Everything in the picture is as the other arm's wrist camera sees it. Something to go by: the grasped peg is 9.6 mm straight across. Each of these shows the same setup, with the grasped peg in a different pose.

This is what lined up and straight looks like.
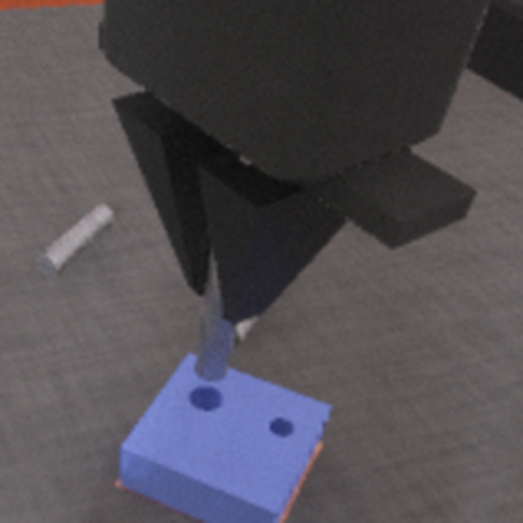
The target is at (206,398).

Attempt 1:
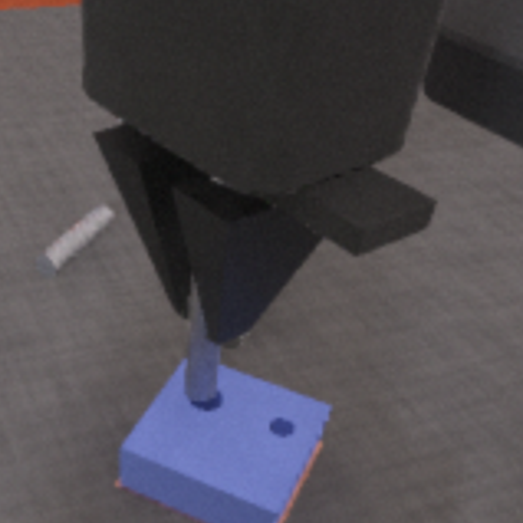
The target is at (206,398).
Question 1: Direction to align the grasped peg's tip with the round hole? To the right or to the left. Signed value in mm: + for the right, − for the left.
+2

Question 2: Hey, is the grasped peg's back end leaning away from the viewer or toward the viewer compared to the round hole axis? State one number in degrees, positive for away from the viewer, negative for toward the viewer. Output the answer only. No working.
+2

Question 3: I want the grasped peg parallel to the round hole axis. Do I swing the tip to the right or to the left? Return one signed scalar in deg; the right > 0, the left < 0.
-2

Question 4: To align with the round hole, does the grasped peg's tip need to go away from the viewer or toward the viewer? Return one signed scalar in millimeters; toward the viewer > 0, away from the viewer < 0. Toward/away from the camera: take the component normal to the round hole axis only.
-2
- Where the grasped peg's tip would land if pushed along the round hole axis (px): (198,400)

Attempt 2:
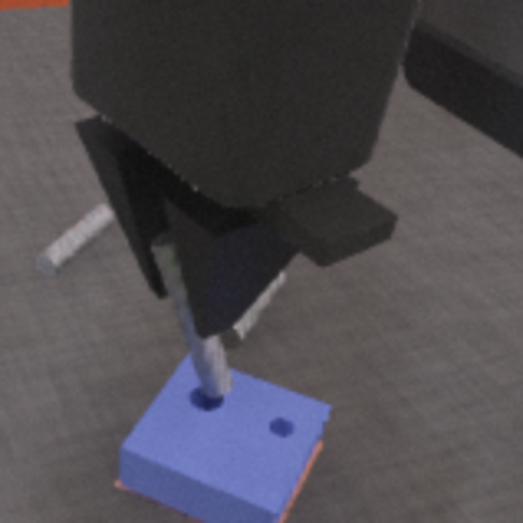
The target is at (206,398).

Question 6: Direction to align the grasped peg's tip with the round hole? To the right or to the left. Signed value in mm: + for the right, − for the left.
-3

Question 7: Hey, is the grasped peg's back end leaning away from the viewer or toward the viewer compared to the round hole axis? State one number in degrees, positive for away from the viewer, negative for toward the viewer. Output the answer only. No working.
+8

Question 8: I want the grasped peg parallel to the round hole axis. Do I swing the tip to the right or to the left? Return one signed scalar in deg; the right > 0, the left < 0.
-24

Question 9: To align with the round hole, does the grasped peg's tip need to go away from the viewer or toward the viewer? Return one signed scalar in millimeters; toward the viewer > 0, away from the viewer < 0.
+3
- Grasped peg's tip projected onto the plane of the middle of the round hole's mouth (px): (217,392)

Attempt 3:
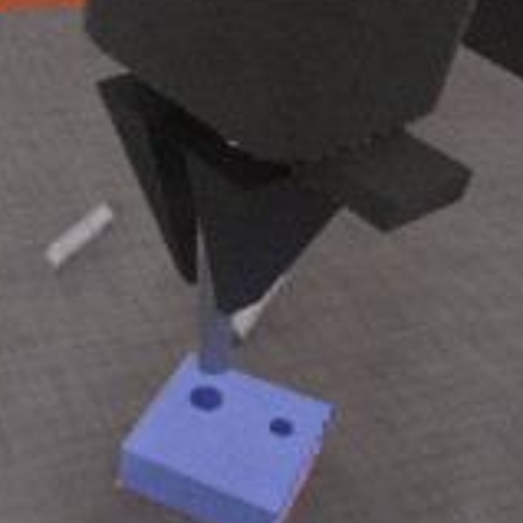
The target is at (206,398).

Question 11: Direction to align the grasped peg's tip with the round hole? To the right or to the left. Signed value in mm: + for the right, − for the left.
0

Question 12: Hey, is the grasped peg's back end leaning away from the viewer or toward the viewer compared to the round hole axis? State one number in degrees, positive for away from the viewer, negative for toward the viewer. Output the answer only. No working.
-1

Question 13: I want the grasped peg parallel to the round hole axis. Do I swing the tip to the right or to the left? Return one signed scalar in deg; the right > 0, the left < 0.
-6

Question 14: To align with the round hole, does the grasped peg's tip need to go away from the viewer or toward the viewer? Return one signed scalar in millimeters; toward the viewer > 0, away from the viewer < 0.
-3
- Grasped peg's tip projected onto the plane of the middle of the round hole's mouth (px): (206,404)

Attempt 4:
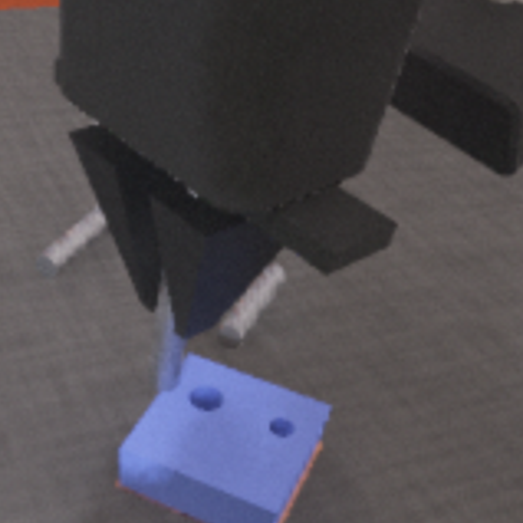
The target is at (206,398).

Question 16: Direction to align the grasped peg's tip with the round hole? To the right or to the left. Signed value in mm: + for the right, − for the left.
+14

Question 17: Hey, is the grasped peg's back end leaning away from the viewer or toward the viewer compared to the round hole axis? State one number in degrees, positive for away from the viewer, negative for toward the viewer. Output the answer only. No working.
+1

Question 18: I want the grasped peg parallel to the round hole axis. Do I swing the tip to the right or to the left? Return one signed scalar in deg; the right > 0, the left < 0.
+3

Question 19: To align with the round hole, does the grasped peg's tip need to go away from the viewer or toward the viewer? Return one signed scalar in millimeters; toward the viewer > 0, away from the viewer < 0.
+5
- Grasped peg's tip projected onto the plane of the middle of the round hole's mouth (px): (162,382)

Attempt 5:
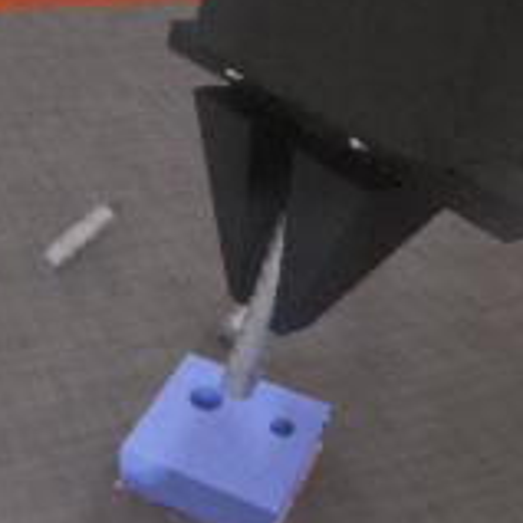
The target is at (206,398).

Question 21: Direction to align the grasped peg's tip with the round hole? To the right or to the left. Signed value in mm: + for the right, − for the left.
-8

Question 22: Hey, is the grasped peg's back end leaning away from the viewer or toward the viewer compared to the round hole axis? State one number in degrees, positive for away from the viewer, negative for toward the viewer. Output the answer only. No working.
+8

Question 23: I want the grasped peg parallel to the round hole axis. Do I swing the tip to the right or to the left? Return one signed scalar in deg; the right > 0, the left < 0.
+8

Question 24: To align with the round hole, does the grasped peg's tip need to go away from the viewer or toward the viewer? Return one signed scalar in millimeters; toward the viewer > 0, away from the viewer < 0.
-7
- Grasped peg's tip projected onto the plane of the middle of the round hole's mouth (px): (229,419)

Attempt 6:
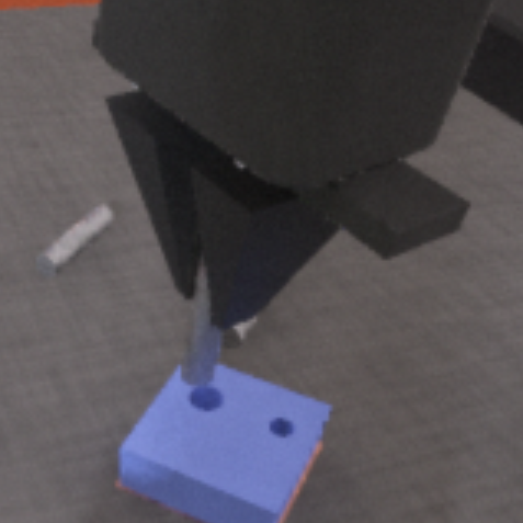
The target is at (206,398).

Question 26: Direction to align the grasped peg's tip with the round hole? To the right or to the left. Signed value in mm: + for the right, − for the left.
+4

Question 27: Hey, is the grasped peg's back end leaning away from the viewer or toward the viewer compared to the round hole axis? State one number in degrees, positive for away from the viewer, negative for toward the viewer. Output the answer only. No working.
+1

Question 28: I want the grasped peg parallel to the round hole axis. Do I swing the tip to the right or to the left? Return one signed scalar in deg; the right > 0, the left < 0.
+2

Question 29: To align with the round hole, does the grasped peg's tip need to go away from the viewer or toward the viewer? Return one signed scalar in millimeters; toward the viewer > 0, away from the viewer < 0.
-3
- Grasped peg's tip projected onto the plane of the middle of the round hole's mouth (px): (192,403)

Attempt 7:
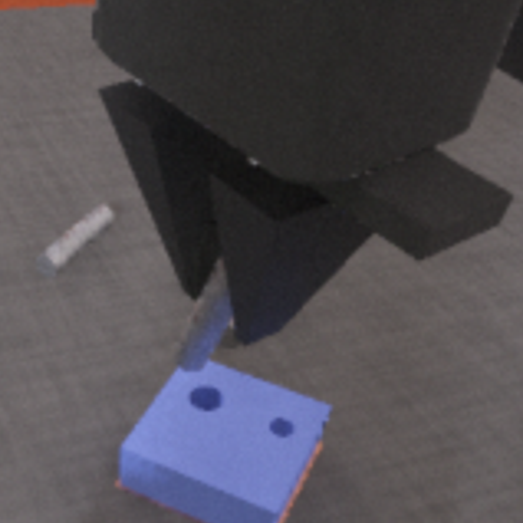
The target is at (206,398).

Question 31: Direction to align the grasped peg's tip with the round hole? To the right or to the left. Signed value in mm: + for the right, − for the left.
+7

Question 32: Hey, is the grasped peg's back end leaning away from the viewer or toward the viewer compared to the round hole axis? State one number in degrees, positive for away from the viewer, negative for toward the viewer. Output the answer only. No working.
-14

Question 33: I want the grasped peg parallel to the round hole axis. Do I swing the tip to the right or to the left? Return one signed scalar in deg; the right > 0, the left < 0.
+13

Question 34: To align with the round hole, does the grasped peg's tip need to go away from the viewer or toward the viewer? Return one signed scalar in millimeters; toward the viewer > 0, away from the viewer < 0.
-5
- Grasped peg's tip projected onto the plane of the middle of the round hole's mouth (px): (183,406)
